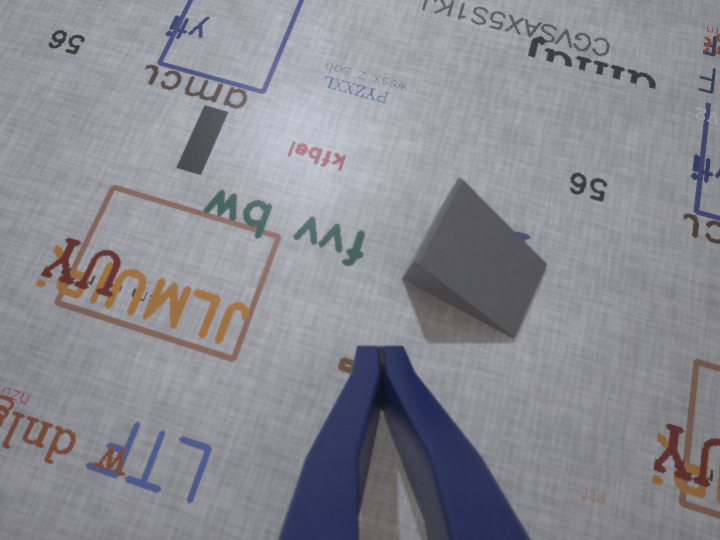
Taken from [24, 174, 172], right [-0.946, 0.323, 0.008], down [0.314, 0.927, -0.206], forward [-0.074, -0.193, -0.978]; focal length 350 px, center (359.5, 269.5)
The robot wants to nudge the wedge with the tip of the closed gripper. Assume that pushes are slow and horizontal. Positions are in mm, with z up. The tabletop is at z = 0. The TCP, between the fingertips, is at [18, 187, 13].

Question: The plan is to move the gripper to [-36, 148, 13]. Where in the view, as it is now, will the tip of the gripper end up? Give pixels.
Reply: [460, 248]

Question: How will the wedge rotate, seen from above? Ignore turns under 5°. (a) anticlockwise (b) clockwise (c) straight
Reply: b
